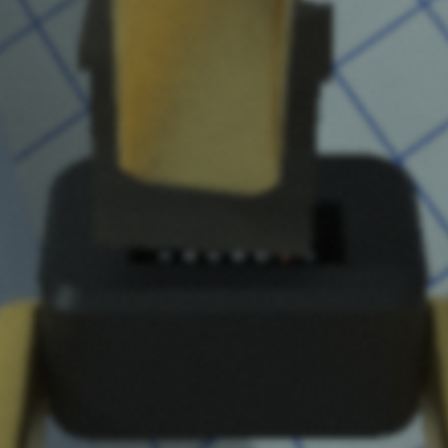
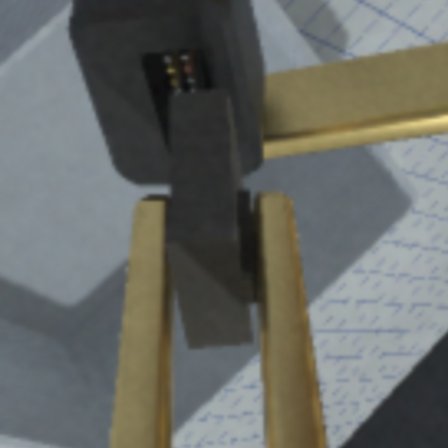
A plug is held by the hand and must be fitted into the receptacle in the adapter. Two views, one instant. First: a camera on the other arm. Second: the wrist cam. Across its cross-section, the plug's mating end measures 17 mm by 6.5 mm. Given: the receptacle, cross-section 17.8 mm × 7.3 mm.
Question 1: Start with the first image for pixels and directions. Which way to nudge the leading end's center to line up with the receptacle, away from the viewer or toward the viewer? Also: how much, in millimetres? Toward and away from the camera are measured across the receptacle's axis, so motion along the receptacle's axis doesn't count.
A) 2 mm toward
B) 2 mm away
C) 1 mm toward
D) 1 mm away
B
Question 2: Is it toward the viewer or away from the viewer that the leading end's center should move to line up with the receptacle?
away
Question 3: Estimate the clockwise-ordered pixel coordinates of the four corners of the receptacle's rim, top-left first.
(132, 203), (341, 202), (347, 264), (127, 265)
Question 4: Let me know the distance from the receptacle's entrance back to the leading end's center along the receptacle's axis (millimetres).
3
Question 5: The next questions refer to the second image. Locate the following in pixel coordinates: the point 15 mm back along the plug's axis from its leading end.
(210, 250)
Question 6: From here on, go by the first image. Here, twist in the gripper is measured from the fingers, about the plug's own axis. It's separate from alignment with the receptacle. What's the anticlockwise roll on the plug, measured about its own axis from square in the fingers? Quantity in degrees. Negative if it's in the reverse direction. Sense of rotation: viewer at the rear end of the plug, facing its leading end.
5.6
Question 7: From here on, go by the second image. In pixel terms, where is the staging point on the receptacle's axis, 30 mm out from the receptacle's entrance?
(168, 343)
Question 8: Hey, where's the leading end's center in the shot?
(208, 139)
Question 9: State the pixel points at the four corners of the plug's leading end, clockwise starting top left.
(170, 91), (228, 86), (243, 184), (188, 189)
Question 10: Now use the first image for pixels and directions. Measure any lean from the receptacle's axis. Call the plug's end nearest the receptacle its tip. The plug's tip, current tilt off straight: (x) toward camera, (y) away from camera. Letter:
y
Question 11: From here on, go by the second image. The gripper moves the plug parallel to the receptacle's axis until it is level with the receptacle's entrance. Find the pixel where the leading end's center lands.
(209, 115)
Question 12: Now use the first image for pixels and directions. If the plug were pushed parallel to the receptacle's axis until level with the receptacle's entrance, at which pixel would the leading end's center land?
(204, 254)
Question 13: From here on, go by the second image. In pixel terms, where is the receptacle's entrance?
(184, 102)
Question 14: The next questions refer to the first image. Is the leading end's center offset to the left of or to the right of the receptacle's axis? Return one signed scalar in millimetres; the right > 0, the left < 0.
-3
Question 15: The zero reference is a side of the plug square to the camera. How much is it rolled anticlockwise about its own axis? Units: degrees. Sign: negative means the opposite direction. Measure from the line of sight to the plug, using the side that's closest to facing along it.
-2.8
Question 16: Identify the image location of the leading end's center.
(203, 222)
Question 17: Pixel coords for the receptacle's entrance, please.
(237, 233)
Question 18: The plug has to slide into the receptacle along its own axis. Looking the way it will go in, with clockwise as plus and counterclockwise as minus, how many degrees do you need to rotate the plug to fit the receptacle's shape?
-3.0°
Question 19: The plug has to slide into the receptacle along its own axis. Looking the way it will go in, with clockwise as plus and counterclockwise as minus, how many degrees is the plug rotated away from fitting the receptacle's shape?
+3.0°
